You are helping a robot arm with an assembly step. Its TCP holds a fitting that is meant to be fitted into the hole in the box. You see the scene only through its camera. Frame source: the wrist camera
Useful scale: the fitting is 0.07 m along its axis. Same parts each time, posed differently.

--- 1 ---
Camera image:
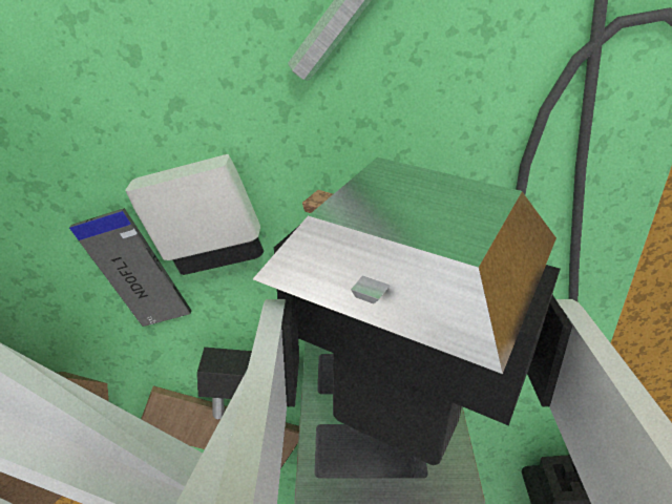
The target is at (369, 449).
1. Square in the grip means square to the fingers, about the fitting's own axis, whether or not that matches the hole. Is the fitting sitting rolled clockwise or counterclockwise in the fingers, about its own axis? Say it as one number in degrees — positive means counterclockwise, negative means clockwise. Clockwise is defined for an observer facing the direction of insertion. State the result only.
-29
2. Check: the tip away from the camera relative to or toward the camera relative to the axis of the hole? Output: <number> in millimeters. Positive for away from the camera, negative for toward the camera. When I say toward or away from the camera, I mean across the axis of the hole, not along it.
1.5
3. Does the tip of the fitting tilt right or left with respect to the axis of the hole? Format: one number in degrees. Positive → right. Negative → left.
0
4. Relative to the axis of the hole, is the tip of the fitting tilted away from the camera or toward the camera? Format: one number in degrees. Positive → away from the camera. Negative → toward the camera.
0
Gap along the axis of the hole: 13.3 mm

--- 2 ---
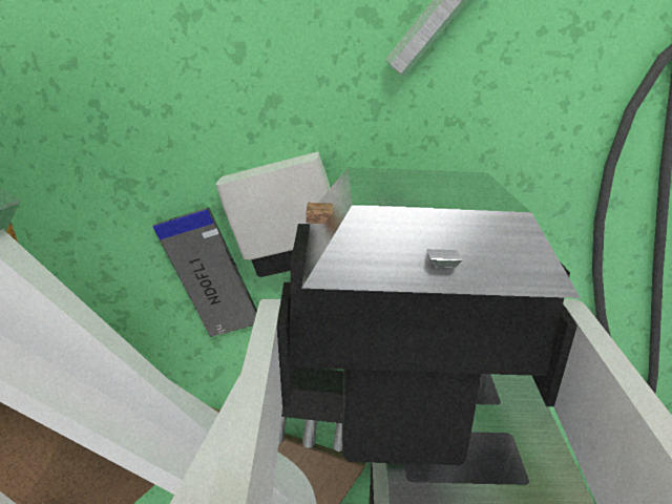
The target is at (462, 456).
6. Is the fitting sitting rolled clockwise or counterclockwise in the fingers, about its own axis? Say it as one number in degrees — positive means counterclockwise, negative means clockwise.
0
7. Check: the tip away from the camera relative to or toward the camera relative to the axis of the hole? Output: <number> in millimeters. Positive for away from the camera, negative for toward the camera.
-5.3
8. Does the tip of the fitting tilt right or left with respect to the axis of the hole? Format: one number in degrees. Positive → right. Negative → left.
-1
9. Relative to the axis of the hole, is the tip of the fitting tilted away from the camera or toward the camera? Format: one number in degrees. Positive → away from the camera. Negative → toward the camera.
-5
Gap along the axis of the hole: 6.9 mm

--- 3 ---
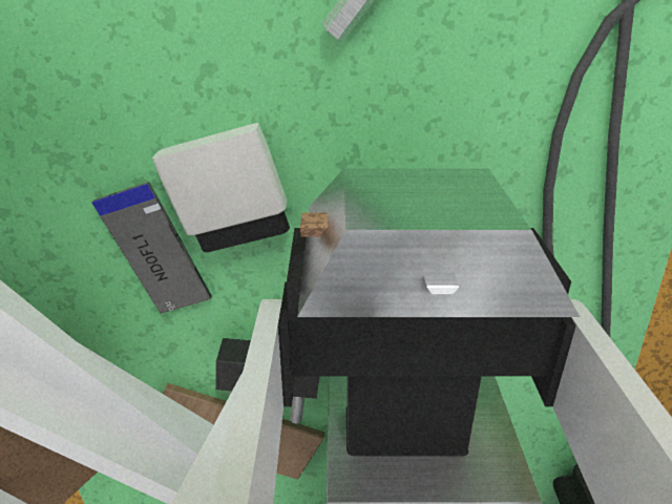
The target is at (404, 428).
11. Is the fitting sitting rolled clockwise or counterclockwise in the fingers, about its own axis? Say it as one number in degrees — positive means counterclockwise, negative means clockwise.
0
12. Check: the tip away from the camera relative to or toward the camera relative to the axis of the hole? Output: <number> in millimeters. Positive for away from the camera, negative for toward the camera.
0.0
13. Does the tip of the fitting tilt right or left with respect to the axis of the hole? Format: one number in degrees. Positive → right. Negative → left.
0
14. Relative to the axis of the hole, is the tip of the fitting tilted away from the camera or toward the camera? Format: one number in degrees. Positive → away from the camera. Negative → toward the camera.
0
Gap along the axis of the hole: 0.1 mm

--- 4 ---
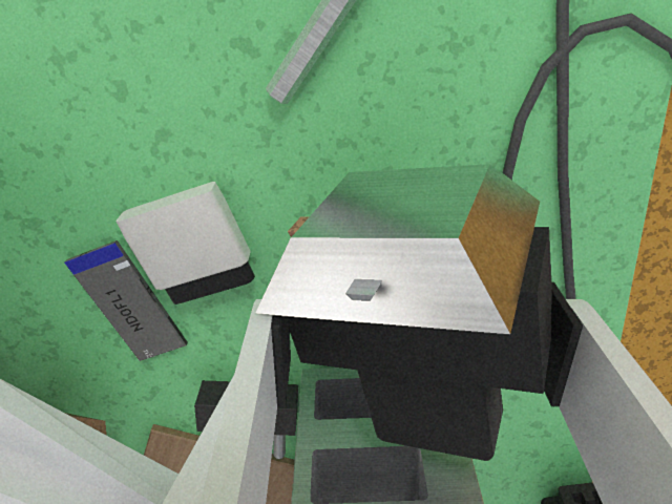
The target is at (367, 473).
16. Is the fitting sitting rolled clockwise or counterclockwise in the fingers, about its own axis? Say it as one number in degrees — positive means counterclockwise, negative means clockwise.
-24
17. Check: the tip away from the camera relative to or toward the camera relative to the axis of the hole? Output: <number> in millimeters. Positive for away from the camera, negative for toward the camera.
5.5
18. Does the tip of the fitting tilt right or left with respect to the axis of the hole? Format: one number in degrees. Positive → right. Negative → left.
10
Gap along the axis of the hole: 14.6 mm

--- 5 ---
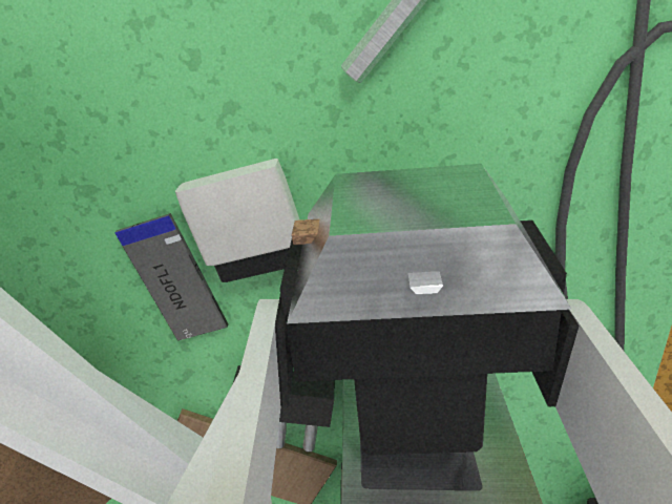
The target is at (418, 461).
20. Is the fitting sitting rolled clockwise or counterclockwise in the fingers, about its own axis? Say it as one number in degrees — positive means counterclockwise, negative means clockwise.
-2
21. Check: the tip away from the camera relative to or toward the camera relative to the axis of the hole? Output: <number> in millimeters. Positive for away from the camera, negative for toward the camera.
3.1
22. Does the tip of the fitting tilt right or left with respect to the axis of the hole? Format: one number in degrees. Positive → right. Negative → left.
5
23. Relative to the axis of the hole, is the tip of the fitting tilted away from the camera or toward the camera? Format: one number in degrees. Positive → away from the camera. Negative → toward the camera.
3
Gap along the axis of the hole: 9.4 mm

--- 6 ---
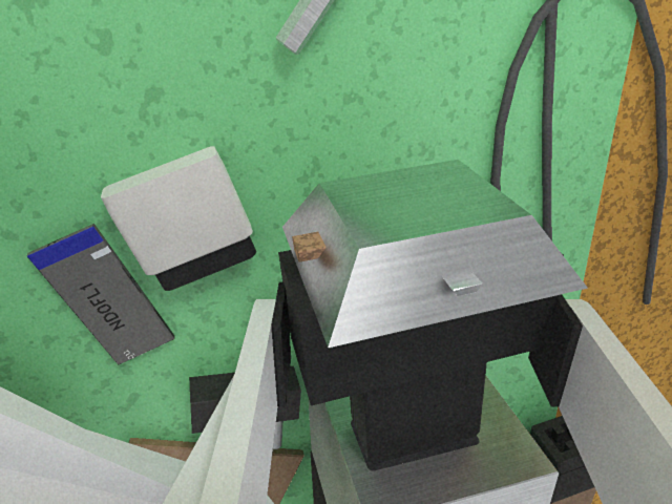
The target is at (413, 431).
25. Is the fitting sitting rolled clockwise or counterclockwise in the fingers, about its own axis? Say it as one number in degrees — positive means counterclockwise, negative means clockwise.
15
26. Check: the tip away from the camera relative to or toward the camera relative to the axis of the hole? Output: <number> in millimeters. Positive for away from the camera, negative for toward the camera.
0.0
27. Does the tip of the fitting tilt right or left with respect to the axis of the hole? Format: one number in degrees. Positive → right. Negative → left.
3
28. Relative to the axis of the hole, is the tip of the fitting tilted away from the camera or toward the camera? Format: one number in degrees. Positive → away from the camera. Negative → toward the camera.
1
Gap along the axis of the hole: 2.1 mm
